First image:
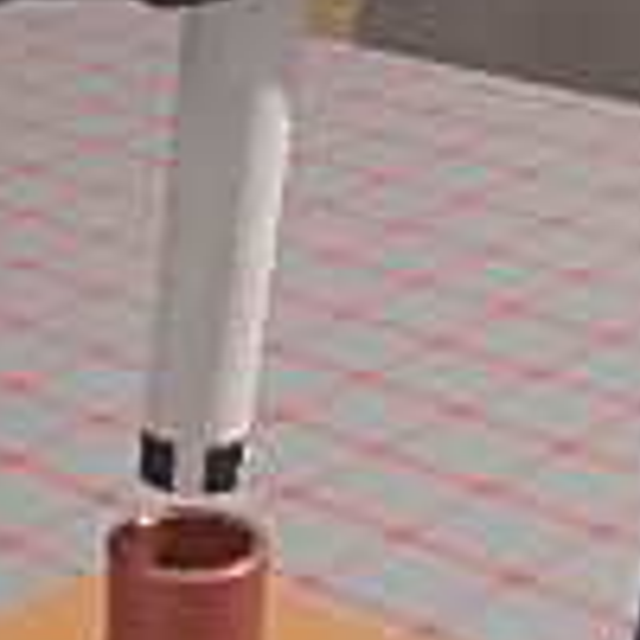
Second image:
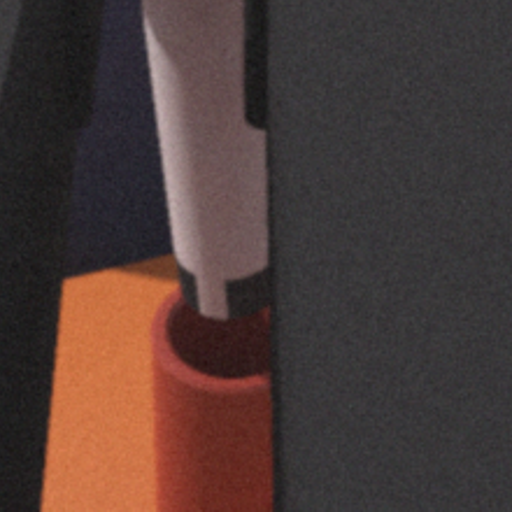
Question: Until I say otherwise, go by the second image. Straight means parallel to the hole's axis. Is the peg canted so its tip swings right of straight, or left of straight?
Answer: Right

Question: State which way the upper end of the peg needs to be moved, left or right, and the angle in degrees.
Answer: Right, 5 degrees

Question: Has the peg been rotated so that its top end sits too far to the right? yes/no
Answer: no
